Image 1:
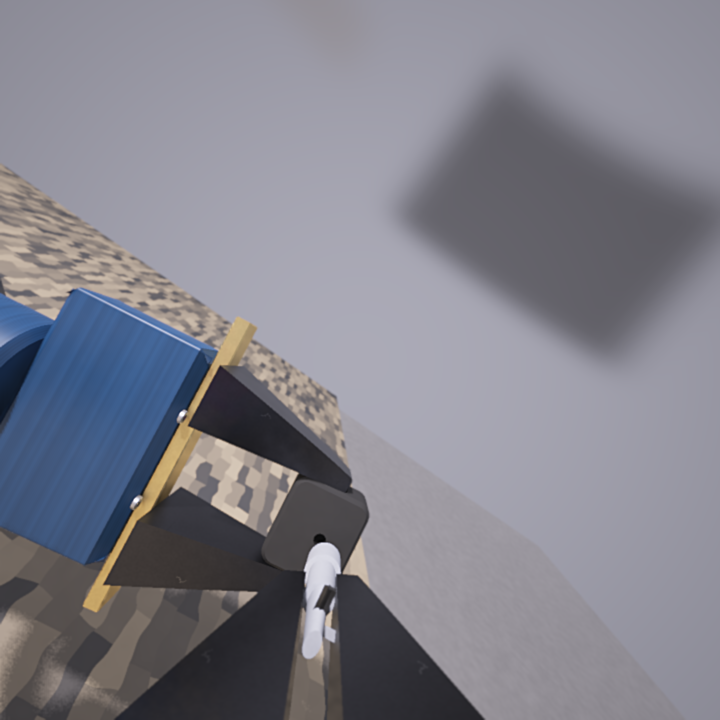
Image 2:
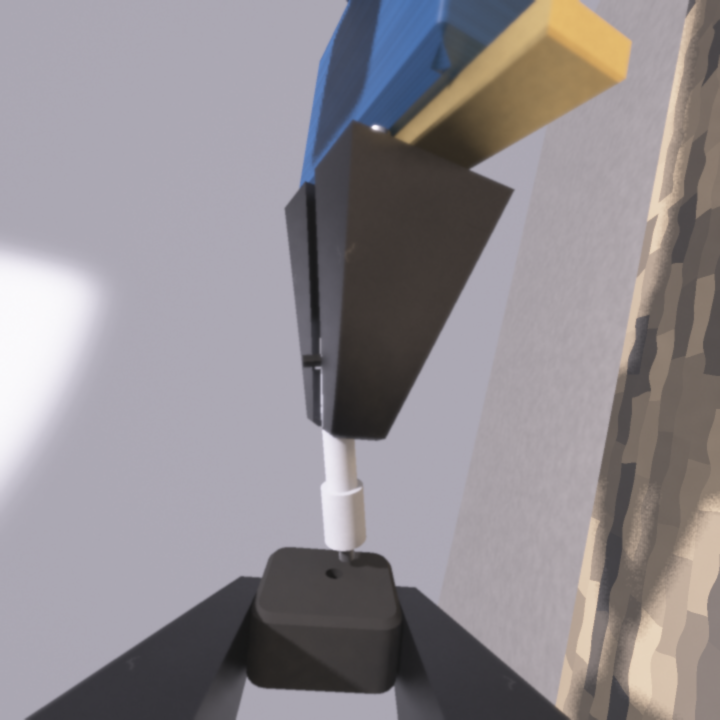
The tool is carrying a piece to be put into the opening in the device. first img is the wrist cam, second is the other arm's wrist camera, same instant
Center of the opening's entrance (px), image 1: (319, 540)
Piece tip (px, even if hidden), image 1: (324, 555)
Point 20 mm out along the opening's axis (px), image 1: (317, 566)
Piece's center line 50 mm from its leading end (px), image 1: (316, 613)
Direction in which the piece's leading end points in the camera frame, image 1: [-0.05, 0.22, 0.98]
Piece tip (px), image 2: (347, 557)
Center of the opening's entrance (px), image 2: (334, 573)
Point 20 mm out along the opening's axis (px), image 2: (341, 498)
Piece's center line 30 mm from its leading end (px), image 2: (339, 452)
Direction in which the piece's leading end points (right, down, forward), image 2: [0.06, 0.99, 0.13]
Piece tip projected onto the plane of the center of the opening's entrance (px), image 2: (346, 566)
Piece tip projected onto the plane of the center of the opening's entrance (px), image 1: (324, 552)
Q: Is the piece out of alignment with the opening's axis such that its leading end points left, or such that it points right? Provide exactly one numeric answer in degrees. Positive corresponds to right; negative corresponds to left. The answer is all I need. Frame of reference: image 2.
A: 8.6
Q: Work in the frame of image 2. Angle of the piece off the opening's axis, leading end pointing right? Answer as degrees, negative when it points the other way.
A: 8.6
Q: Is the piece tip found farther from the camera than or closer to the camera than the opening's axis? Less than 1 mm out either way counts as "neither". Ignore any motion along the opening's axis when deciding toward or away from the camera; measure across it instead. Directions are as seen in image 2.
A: Farther
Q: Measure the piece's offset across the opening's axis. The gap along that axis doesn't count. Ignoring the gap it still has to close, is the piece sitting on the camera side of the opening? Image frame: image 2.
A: No
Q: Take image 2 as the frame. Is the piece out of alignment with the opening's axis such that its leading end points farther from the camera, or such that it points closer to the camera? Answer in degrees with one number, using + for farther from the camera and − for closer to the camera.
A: 5.9
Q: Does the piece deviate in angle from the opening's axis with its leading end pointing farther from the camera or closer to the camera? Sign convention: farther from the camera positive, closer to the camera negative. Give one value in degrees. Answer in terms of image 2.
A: 5.9
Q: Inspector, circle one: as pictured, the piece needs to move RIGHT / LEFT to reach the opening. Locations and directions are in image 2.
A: Left
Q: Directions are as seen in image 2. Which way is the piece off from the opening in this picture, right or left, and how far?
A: Right, 3.0 mm
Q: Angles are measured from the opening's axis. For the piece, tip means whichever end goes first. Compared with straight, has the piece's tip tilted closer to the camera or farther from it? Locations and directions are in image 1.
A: Farther from the camera.
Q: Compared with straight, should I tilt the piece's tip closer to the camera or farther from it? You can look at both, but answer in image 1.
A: Closer to the camera.
